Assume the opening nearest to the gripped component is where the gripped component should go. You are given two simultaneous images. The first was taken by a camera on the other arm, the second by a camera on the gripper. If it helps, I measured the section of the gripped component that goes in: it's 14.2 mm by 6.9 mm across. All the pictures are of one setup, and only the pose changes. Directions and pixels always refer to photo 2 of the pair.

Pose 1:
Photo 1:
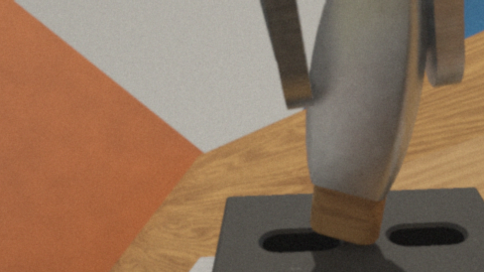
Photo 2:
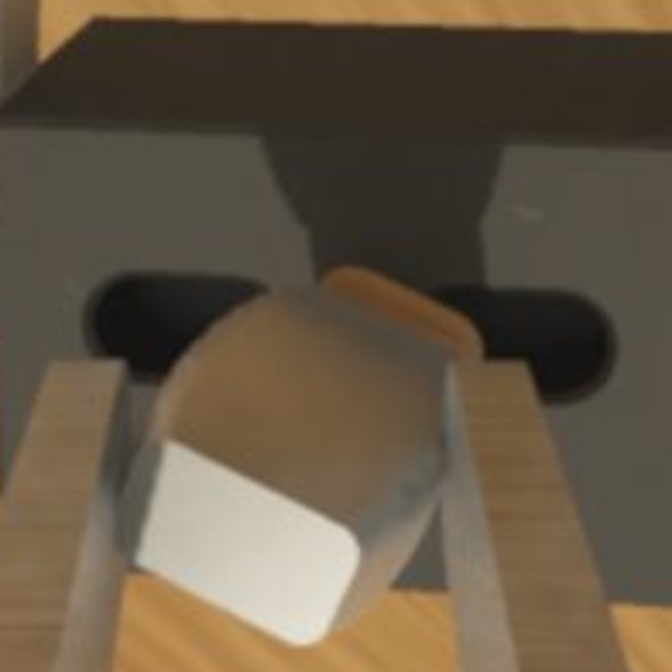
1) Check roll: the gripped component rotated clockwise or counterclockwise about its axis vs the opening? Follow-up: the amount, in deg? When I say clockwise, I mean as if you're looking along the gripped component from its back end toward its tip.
22 deg clockwise
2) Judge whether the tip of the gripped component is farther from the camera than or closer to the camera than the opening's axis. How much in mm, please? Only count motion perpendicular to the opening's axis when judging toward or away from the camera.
1 mm closer
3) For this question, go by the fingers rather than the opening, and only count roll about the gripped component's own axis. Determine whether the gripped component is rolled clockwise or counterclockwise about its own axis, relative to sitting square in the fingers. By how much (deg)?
23 deg clockwise
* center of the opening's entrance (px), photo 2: (507, 345)
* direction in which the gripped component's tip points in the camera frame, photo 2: [0.28, -0.31, 0.91]

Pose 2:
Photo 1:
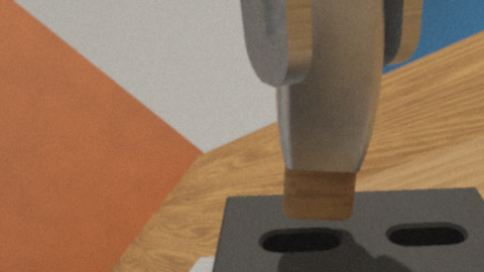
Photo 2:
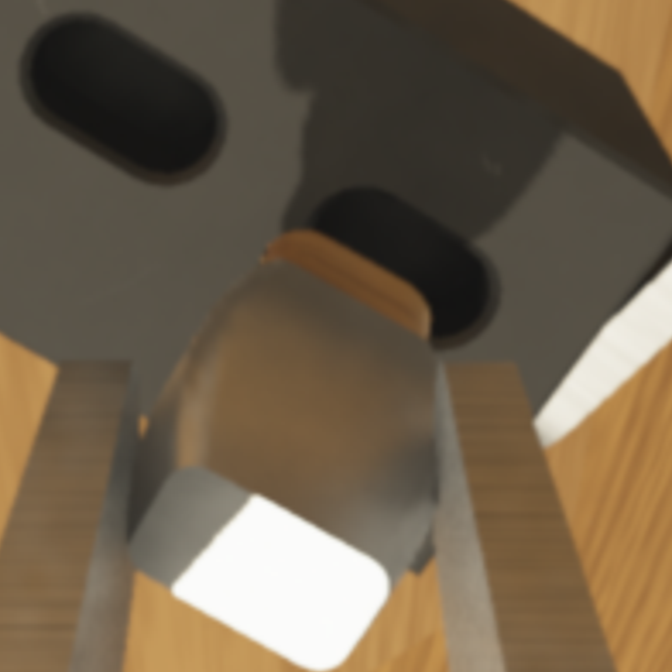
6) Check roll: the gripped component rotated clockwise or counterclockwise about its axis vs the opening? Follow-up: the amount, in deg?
4 deg counterclockwise
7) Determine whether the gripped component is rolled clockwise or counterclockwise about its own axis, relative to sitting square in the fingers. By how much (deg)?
29 deg clockwise
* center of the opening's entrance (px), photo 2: (401, 270)
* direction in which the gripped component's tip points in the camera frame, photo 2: [0.16, -0.40, 0.90]

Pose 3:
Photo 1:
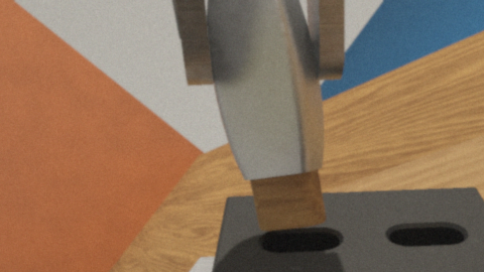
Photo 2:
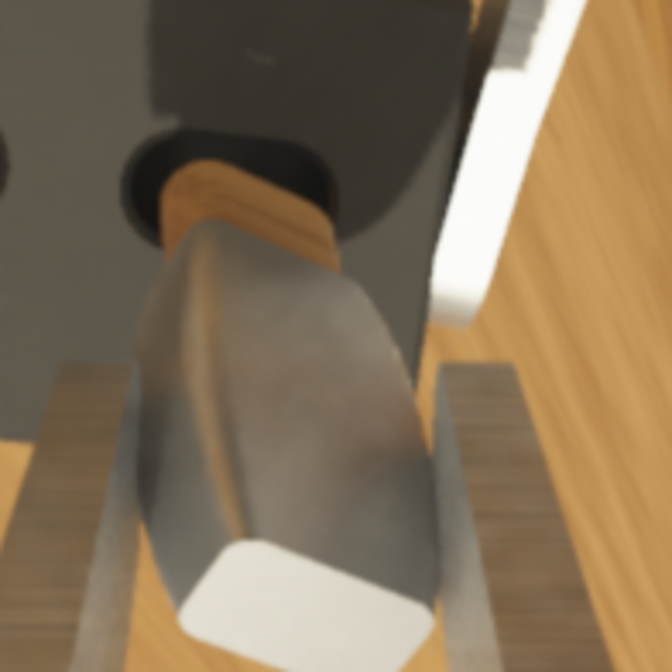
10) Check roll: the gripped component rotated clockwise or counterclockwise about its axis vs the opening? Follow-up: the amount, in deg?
23 deg clockwise
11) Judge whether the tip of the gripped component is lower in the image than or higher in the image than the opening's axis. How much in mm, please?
1 mm lower
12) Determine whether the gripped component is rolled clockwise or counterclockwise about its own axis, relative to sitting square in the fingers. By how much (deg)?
31 deg clockwise
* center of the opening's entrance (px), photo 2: (229, 196)
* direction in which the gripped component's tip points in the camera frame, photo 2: [-0.08, -0.60, 0.80]
